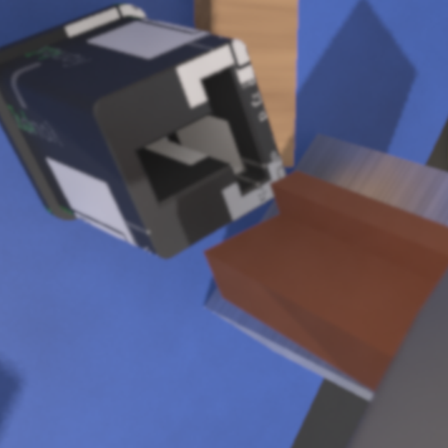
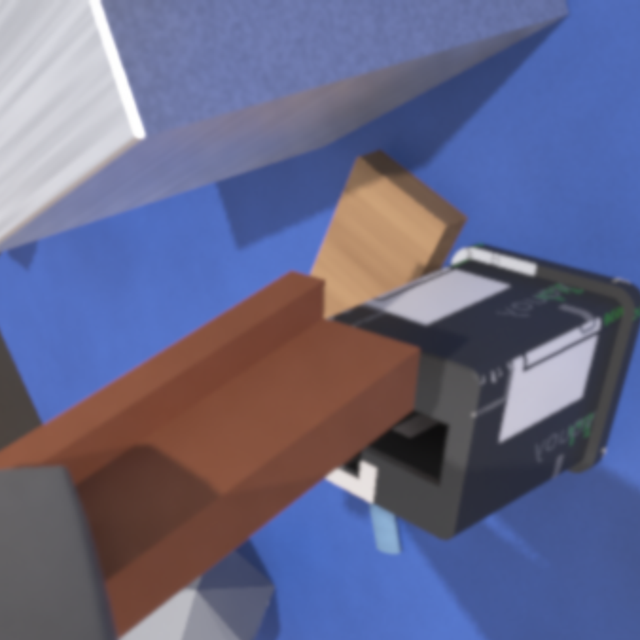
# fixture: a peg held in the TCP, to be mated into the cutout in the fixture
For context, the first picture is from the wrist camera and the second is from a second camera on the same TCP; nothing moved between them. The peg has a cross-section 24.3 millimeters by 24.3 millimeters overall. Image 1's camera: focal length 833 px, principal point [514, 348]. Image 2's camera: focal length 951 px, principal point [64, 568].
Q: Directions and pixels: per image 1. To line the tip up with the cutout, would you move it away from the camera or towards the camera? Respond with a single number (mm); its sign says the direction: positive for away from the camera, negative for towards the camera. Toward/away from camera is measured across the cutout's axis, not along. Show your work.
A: Image 1: tip at [262, 246], cutout at [202, 151]
Image 2: tip at [355, 353], cutout at [385, 429]
Let g be the gap along the axis, d the offset away from image 1's camera, and s the offset downward in image 1
s ≈ 13.6 mm
In image 1 it looks 16.1 mm out along the axis: 0.58 g + 0.81 d - 0.05 s = 16.1
In image 2 it looks -1.2 mm out along the axis: 0.73 g + 0.02 d - 0.68 s = -1.2
Solving: g = 10.7 mm, d = 13.1 mm
Answer: -13.1
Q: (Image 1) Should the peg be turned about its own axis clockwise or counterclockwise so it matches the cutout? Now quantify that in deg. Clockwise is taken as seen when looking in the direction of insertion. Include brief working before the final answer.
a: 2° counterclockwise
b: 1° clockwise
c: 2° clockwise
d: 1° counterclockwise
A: Across its tip, its midline runs from [215, 270] to [306, 224]
Matched to the cutout, that would run from [216, 272] to [306, 223]
So it's rolled about 2° clockwise
Answer: a
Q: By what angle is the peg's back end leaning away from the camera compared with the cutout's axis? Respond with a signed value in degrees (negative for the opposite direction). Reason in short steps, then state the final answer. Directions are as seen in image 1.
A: If it were straight, the peg would be seen about 41° from end-on
It's seen about 32° from end-on
Its back end leans 41 - 32 = 9° towards the camera, so its tip points away from the camera
Answer: -9
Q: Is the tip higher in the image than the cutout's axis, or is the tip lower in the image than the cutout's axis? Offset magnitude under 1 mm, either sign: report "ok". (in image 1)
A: lower
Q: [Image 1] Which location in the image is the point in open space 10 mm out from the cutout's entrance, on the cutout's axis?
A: [233, 162]
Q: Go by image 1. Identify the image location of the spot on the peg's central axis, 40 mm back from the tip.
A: [377, 304]
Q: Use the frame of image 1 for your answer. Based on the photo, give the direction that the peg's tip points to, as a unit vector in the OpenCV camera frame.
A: [-0.70, -0.33, 0.64]
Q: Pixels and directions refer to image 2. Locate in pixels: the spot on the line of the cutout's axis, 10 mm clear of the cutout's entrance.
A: [346, 449]
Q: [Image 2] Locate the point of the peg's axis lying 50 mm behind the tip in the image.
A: [140, 506]
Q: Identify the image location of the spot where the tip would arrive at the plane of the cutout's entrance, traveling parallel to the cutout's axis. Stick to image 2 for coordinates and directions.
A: [400, 333]
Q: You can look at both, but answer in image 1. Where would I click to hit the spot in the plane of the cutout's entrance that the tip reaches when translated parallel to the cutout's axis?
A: [230, 233]
